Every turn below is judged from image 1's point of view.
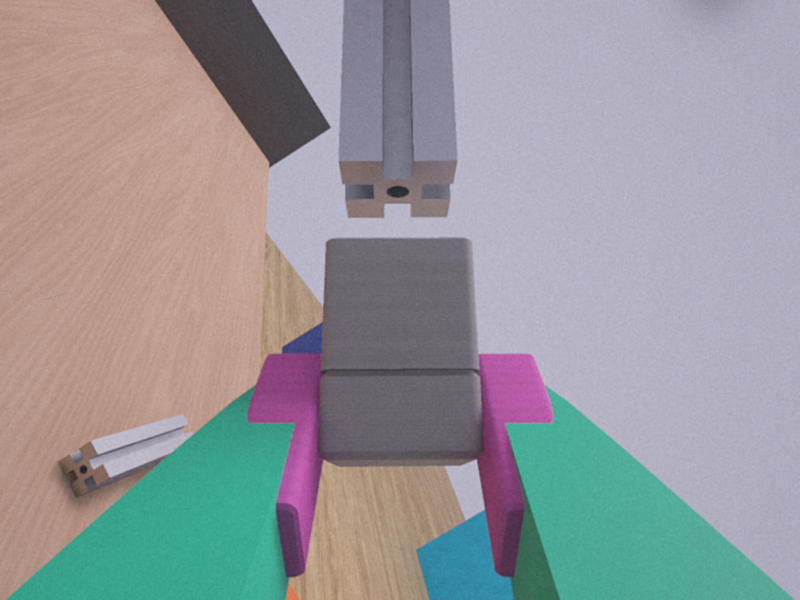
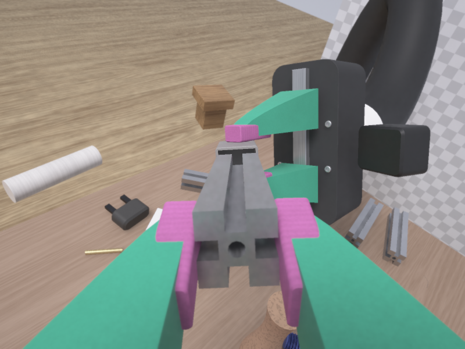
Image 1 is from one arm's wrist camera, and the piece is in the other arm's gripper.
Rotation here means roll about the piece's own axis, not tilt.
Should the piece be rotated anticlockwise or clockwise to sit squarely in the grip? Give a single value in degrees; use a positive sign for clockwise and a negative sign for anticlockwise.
-1.6

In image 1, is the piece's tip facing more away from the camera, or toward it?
Toward
